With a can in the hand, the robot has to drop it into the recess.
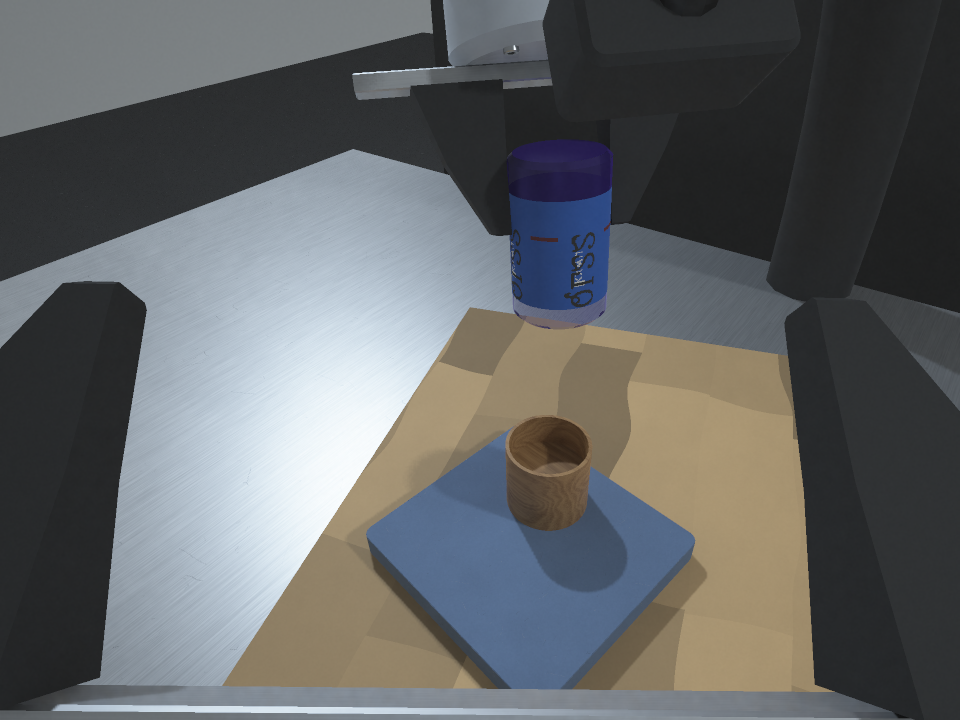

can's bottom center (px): (559, 309)
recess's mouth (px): (548, 444)
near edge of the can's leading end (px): (558, 329)
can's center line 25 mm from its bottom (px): (559, 249)
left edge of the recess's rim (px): (509, 441)
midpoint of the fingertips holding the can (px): (559, 229)
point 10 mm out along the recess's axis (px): (549, 428)
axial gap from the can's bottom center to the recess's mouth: 76 mm
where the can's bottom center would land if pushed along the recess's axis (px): (553, 446)
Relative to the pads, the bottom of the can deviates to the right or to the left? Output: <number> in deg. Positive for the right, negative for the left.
1.1
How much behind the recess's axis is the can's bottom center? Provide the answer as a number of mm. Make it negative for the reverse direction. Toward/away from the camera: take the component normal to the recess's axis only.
-1
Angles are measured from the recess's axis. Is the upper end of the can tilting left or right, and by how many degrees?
Left, 2.2 degrees
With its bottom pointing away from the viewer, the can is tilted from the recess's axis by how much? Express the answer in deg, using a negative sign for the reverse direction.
-5.5
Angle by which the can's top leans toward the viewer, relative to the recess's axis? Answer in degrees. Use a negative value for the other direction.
-5.5
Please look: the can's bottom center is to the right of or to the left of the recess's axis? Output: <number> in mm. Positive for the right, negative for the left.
2
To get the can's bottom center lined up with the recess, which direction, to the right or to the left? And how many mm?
left, 2 mm
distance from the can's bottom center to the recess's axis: 3 mm
